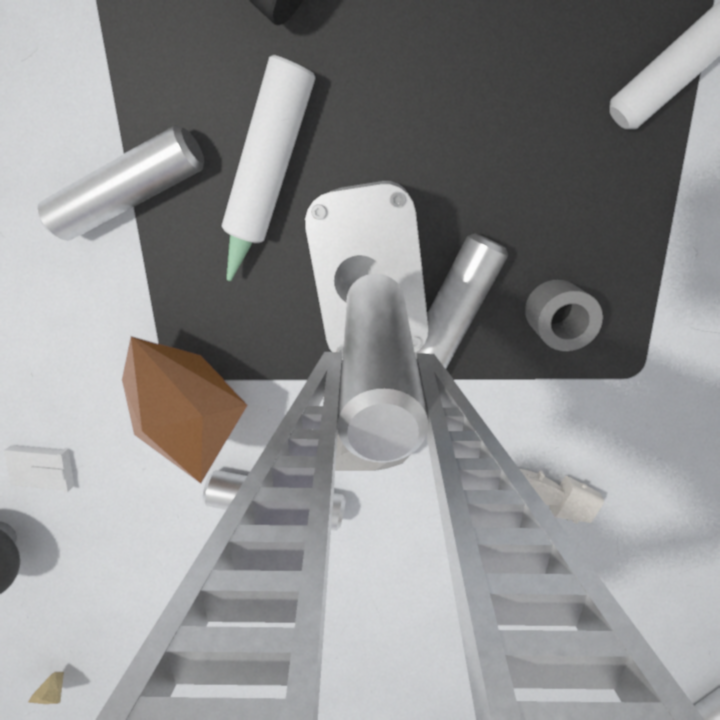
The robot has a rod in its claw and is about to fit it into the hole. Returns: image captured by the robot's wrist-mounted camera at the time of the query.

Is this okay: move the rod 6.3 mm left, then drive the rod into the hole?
No. Swing the rod's back end 3° left and 8° up in the image, pivoting on its tip. Then make that move, and guide it straight in.
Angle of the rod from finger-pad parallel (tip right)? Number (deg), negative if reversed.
0
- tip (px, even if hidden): [375, 298]
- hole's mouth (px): [359, 281]
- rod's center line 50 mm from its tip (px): [380, 383]
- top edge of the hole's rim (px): [359, 255]
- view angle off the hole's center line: 13°
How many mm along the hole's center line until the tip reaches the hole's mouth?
Hard to tell from nearly end-on: about 13 to 32 mm. A side view would help.
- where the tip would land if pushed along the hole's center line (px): [377, 281]
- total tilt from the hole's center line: 8°
